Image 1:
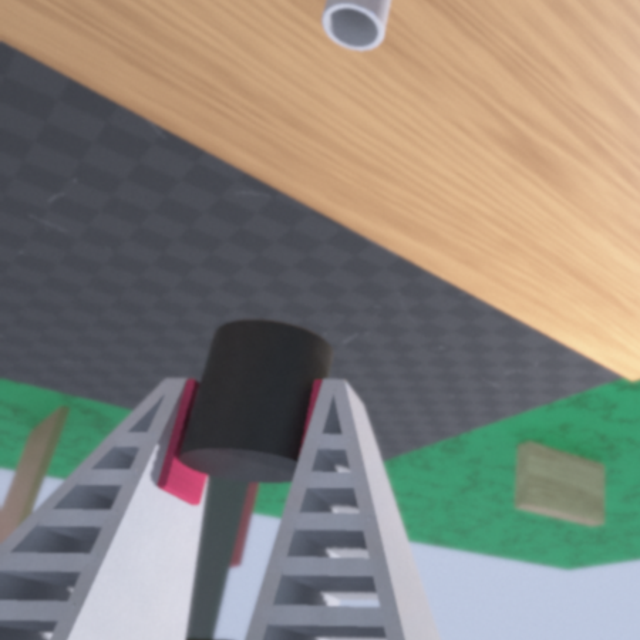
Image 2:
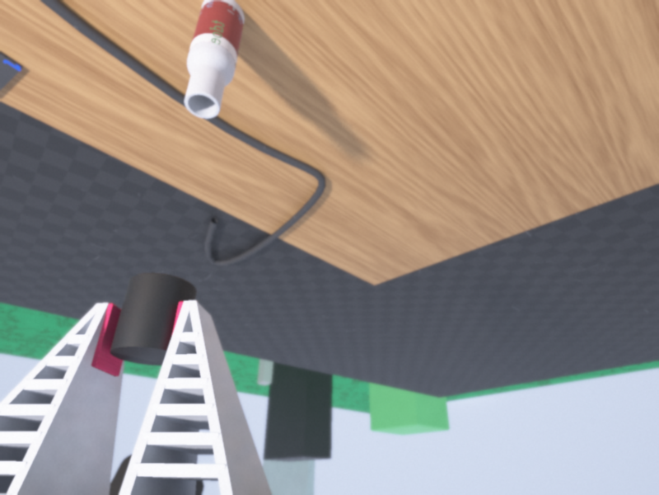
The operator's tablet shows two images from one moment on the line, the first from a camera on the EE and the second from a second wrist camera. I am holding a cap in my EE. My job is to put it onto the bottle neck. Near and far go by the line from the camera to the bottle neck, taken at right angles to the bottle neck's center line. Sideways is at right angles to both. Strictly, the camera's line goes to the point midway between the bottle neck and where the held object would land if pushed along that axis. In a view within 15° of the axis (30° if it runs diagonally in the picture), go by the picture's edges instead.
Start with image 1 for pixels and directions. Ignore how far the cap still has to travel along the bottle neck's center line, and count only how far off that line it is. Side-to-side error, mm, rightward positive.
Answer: -0.8 mm
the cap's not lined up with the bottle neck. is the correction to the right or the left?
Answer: to the right
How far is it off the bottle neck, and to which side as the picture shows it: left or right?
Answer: 0.8 mm to the left
